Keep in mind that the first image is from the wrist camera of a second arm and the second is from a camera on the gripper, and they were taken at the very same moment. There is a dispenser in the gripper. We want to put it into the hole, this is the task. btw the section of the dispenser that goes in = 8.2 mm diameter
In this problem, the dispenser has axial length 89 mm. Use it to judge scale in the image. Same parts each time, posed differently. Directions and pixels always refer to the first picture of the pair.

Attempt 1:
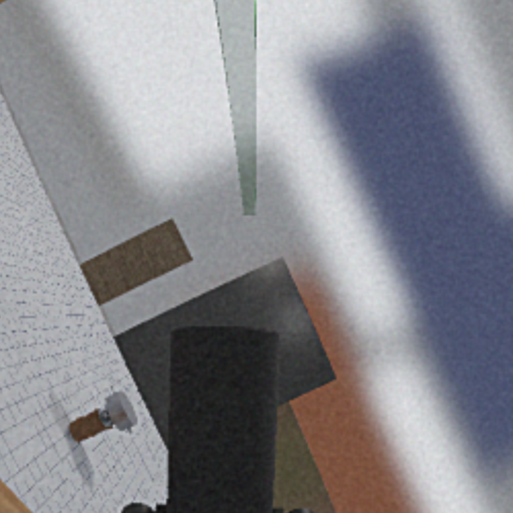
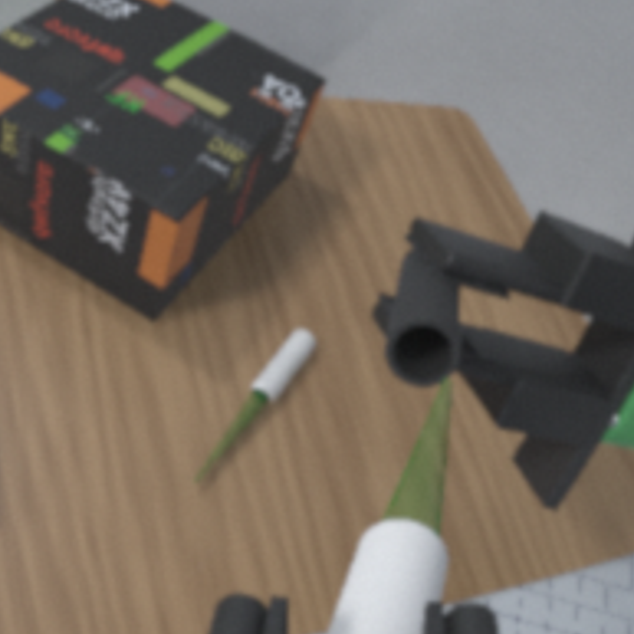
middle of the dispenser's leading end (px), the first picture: (249, 213)
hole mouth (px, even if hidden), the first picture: (225, 330)
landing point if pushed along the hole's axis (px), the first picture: (248, 328)

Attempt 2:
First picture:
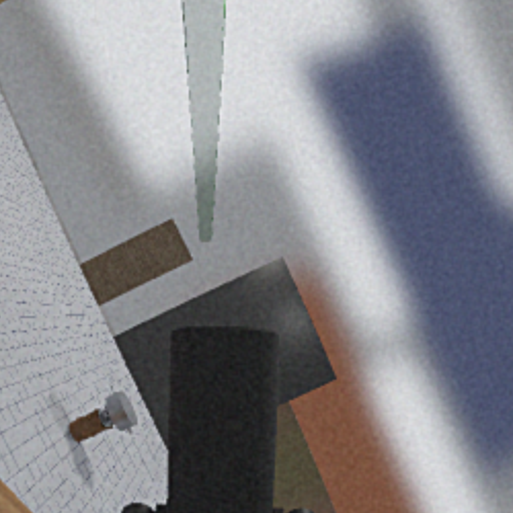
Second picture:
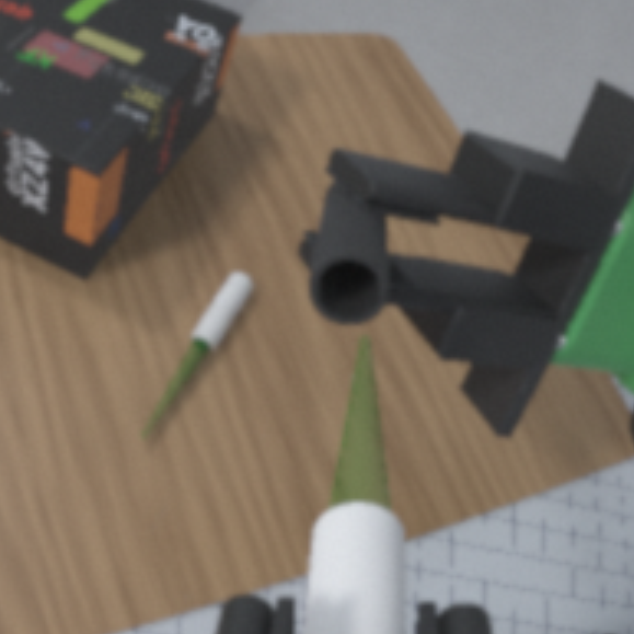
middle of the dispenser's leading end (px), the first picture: (205, 240)
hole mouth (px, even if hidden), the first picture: (225, 330)
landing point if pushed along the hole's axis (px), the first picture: (203, 327)

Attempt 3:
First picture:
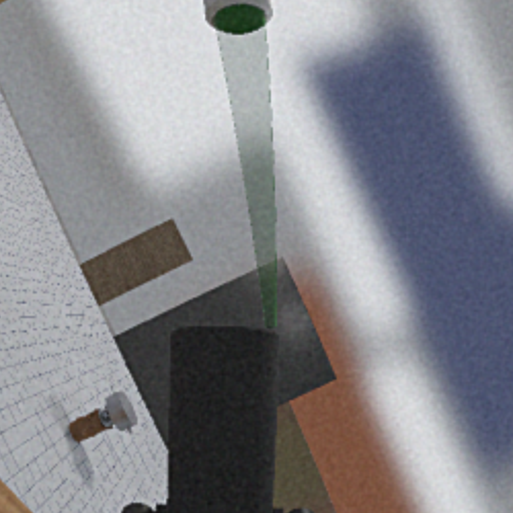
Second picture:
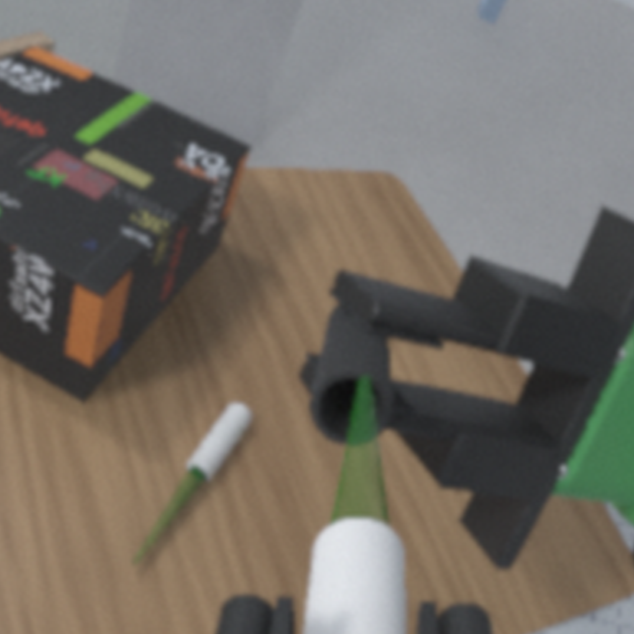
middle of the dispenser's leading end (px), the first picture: (271, 327)
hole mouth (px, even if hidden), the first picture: (225, 330)
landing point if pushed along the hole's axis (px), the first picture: (271, 331)
